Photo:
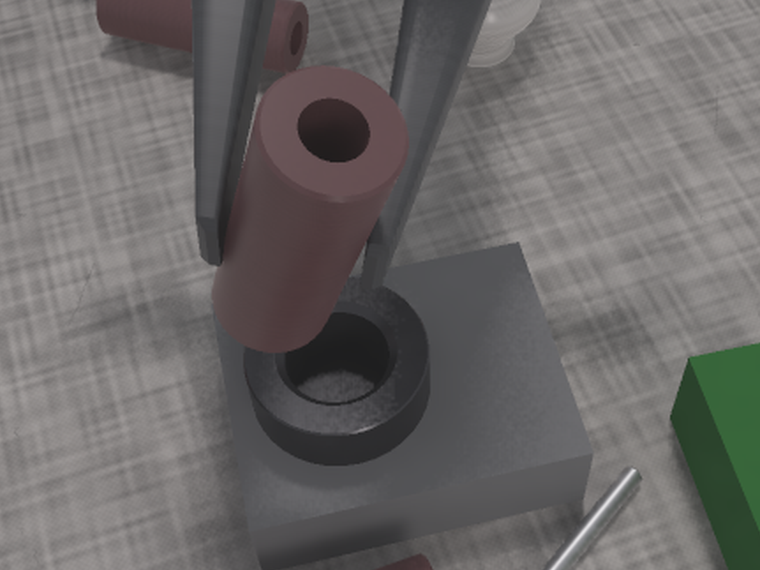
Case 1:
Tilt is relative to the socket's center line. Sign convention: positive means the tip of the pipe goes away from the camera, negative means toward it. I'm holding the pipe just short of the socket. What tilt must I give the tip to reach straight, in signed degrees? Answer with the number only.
-14
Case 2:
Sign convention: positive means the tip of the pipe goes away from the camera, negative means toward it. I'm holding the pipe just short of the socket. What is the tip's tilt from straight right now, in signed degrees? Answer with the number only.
14
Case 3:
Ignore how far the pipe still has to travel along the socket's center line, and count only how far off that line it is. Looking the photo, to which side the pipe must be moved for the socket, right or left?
Right
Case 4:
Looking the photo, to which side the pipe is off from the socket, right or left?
Left
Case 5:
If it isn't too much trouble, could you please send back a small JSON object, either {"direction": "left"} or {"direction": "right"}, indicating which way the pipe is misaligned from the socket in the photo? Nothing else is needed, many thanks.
{"direction": "left"}
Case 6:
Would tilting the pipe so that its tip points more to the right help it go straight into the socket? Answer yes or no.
yes
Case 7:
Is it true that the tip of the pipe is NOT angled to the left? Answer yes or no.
no
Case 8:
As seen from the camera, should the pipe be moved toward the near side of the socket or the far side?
far
